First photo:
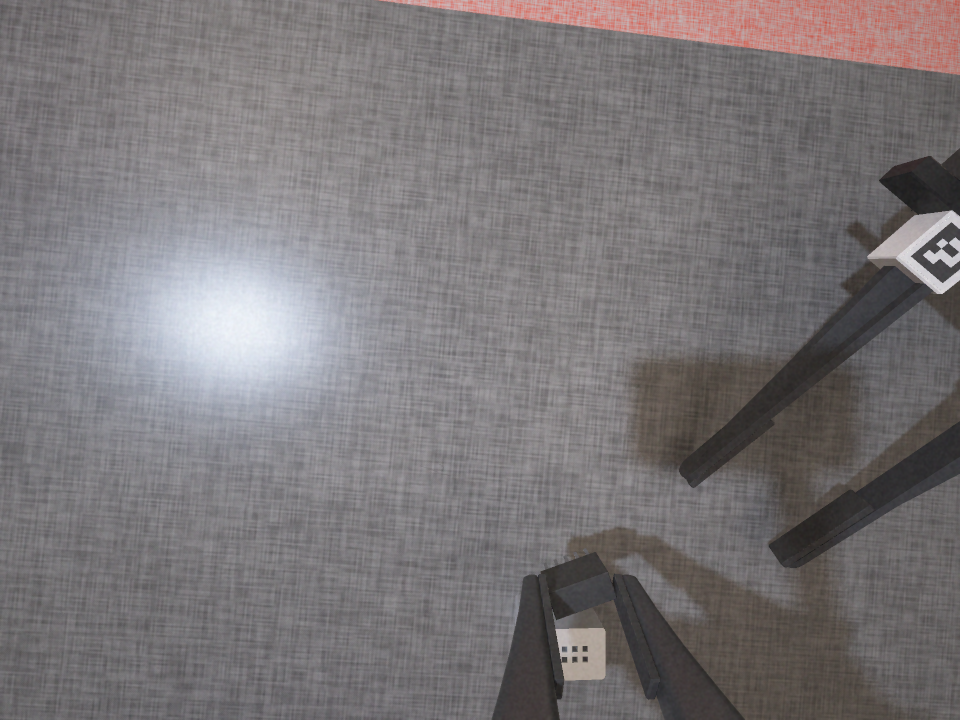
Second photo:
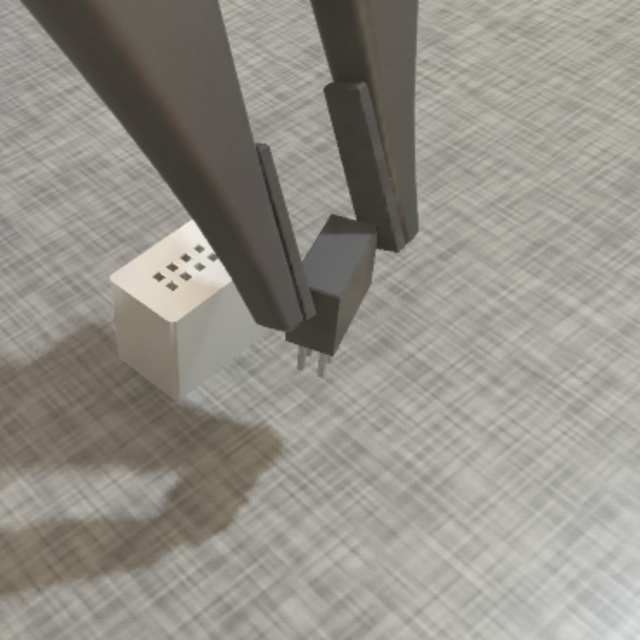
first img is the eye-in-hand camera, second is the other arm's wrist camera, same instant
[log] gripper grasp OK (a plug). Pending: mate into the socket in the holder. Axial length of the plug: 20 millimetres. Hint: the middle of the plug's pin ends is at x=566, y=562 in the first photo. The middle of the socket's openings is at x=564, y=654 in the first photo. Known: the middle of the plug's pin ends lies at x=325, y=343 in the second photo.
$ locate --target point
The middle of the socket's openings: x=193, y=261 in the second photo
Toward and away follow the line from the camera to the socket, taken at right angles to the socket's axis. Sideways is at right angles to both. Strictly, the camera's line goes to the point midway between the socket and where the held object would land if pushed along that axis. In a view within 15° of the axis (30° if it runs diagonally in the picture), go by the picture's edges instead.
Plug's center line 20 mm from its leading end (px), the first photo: x=582, y=596
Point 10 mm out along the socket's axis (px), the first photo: x=572, y=677
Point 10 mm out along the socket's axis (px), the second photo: x=191, y=221
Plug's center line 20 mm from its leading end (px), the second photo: x=335, y=253
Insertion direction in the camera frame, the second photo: [0.07, 0.74, 0.67]
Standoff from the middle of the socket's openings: 1.6 mm
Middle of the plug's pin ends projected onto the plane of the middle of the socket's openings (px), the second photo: x=325, y=350
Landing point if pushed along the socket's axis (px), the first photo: x=565, y=559

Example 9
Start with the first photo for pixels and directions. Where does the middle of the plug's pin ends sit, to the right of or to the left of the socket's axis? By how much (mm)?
Right, 12.8 mm

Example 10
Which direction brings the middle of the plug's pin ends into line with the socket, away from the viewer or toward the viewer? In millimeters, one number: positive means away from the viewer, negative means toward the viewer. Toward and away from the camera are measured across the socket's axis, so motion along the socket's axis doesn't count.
28.9

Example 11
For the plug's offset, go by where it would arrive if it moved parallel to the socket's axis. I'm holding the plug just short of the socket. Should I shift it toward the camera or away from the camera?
I should shift it away from the camera.

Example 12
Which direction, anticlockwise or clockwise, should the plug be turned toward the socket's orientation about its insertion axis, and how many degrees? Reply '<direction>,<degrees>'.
clockwise,20

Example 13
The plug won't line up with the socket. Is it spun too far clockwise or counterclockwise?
It's spun 20° too far counterclockwise.

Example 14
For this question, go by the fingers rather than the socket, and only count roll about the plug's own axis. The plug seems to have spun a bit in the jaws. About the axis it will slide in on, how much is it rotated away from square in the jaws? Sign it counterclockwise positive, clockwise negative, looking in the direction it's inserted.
20°

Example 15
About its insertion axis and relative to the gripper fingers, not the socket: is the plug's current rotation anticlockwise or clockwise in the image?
anticlockwise

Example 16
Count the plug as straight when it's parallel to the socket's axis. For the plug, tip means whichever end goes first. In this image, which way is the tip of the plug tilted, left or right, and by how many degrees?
Right, 2 degrees

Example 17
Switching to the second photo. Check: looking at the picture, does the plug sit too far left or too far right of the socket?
Too far right
